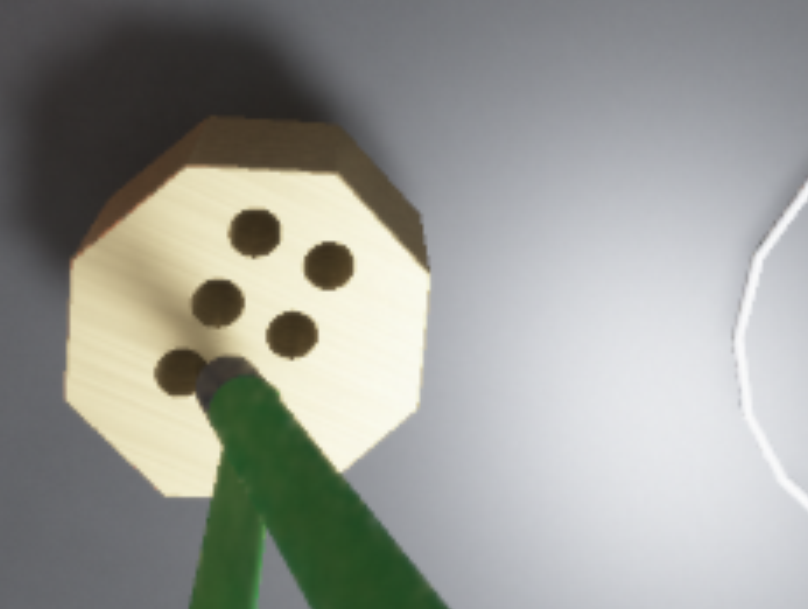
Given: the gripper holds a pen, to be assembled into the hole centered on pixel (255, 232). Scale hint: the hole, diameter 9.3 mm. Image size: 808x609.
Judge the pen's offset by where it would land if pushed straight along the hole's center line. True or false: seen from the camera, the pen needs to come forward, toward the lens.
True
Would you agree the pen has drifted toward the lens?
No
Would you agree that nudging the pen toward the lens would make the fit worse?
No
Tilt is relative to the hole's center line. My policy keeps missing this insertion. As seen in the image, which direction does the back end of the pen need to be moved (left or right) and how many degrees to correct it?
Left, 11 degrees
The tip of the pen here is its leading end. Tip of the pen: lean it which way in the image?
Right
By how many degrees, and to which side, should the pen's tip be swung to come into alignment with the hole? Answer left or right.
11 degrees, right
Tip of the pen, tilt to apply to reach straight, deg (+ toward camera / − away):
13°
